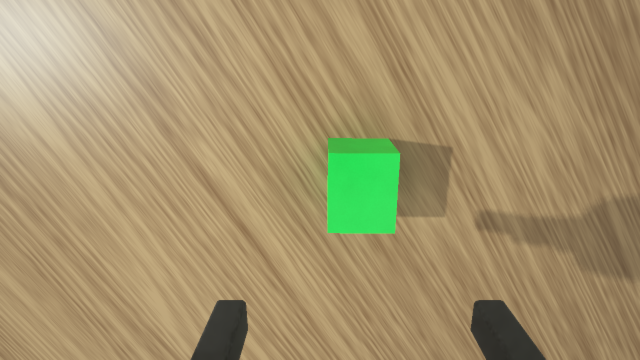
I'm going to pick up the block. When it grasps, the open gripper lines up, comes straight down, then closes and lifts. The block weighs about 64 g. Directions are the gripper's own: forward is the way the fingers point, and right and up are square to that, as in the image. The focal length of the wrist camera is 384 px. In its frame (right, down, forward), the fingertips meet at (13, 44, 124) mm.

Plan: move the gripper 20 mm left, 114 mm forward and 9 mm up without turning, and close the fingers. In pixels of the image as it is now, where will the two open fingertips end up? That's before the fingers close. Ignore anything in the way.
(250, 182) and (371, 182)

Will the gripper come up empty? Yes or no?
Yes

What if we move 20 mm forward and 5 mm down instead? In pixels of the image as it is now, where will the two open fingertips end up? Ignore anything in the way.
(258, 293) and (450, 293)

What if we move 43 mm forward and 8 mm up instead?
(266, 235) and (436, 234)
